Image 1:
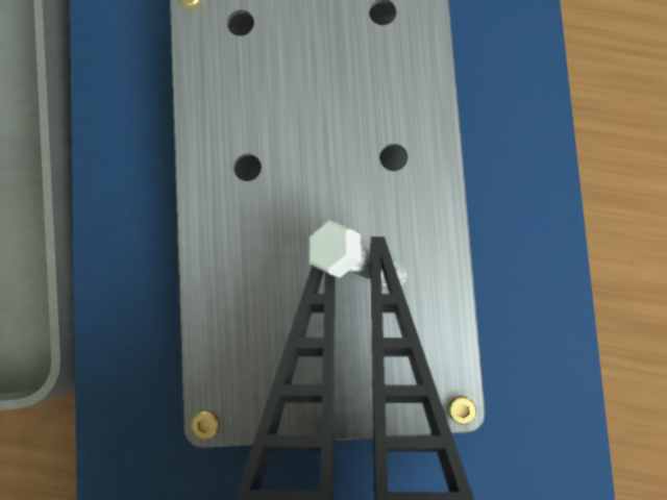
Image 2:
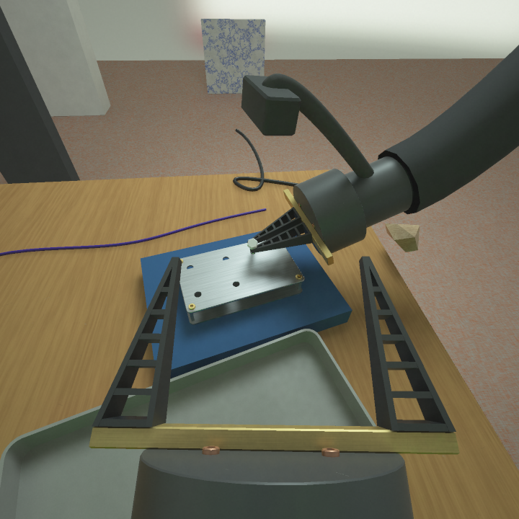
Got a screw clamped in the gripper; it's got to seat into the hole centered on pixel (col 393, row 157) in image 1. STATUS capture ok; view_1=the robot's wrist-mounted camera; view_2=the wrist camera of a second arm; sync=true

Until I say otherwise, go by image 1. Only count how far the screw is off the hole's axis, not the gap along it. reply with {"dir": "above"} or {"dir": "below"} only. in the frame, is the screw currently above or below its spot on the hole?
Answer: {"dir": "below"}
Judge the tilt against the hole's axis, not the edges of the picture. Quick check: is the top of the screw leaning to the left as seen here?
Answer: Yes.
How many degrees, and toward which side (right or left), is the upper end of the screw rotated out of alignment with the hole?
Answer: 28° to the left
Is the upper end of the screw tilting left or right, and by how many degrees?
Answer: Left, 28 degrees
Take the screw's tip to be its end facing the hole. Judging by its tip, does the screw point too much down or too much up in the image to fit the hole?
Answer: down
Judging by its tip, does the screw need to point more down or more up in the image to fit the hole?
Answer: up
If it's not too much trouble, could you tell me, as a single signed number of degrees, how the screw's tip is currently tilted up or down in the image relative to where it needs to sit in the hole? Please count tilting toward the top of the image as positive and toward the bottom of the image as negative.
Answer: -9°
